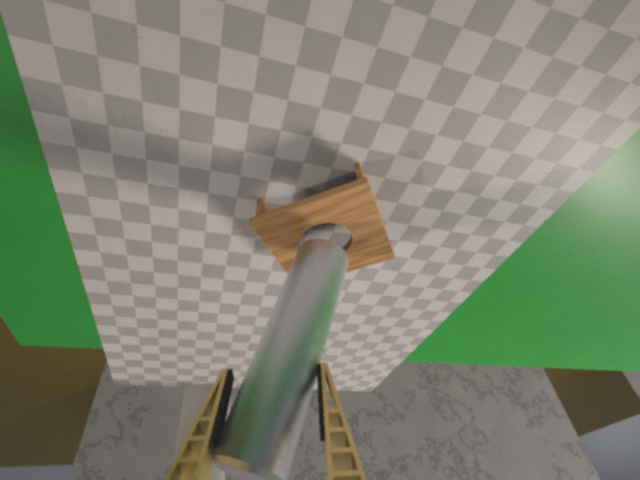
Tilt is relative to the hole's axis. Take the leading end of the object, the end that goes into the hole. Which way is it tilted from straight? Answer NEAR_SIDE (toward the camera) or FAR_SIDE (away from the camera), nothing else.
FAR_SIDE

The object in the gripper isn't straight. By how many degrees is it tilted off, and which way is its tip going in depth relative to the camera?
3°, tip away from the camera

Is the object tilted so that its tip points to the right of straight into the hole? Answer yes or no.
yes

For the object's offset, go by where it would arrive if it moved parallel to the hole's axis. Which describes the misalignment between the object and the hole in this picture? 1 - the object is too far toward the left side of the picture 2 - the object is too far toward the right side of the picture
1

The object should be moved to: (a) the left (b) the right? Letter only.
b

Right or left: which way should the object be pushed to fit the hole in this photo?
It should be pushed to the right.
